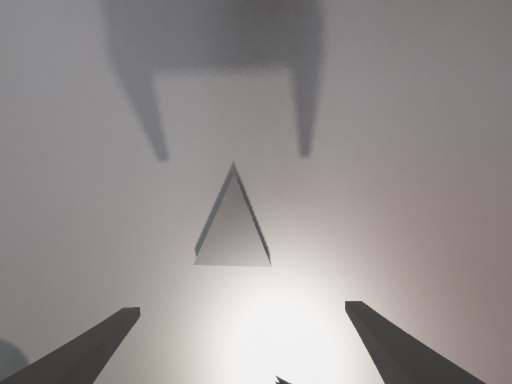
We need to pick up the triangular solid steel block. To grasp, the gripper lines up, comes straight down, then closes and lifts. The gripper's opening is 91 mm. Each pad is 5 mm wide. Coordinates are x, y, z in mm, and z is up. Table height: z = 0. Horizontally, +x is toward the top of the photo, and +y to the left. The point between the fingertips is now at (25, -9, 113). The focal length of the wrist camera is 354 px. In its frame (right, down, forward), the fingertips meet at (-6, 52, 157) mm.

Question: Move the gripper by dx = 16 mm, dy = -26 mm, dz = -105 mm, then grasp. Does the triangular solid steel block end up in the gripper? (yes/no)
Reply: no

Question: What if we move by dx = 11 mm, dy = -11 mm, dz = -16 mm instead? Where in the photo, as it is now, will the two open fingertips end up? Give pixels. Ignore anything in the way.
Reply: (173, 277) and (359, 271)

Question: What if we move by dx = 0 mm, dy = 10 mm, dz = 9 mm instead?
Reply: (108, 320) and (326, 313)

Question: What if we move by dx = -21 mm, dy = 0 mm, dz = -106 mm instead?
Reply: (188, 283) and (309, 279)

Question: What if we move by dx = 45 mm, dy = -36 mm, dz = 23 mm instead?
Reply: (213, 218) and (458, 210)

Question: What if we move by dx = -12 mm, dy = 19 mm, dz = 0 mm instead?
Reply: (98, 337) and (302, 331)

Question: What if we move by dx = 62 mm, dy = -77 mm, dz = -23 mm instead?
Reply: (307, 172) and (489, 167)
